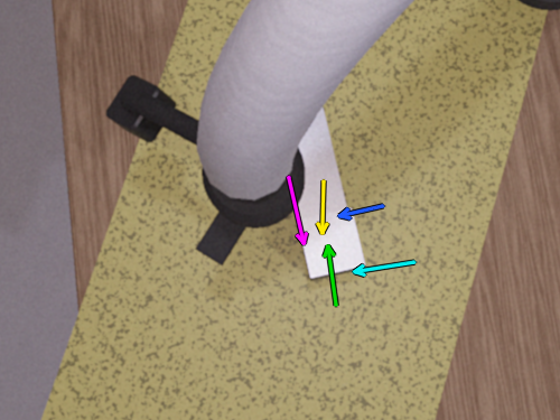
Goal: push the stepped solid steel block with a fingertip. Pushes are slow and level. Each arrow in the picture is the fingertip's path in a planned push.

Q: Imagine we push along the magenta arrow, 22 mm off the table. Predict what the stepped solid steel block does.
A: It slides, and turns counterclockwise by about 15° (seen from above).
